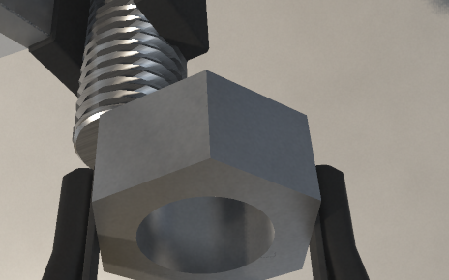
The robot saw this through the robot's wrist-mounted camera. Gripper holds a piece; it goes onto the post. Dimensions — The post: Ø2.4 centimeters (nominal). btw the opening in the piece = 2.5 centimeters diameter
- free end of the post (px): (130, 149)
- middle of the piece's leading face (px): (202, 153)
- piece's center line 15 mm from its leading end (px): (204, 214)
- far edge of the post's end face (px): (131, 181)
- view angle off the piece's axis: 49°
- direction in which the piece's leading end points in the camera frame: [-0.04, -0.79, 0.61]
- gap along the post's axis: 3.7 mm
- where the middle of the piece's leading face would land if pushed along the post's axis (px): (202, 138)
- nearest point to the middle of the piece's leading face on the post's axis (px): (129, 163)
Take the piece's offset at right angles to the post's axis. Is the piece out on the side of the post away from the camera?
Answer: No
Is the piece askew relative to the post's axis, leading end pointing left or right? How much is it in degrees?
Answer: 1° left
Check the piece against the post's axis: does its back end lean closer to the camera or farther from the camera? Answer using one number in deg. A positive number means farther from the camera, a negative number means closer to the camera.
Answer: -2
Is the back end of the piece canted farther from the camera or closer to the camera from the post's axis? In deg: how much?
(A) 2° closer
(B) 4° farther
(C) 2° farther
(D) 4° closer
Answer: A
